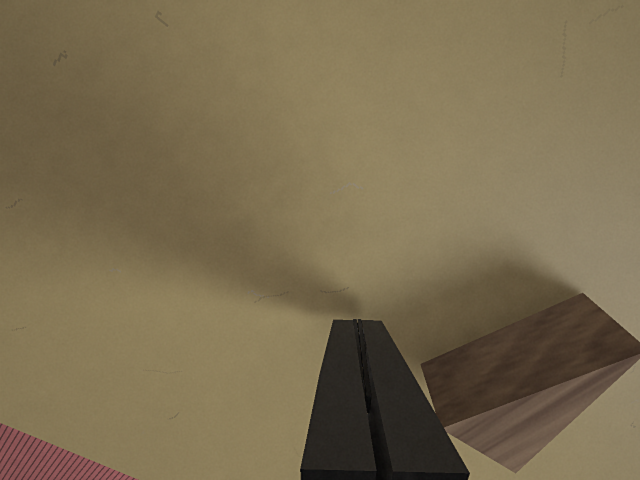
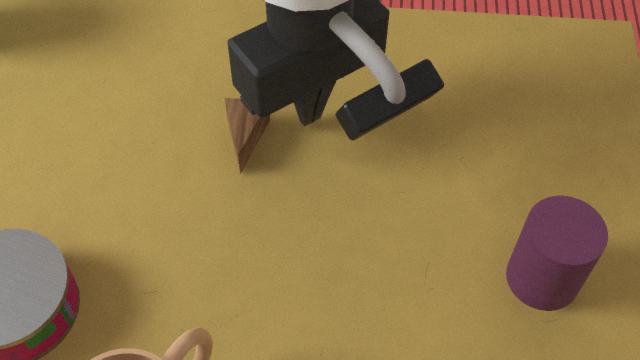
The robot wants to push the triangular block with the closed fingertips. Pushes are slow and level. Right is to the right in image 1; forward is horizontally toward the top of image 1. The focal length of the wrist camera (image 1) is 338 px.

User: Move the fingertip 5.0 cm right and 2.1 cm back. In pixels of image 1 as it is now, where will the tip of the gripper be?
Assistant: (499, 376)

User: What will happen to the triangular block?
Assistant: It slides, and turns counterclockwise by about 50° (seen from above).

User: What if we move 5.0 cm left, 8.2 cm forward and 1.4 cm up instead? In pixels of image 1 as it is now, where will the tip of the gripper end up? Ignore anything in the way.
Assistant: (101, 16)
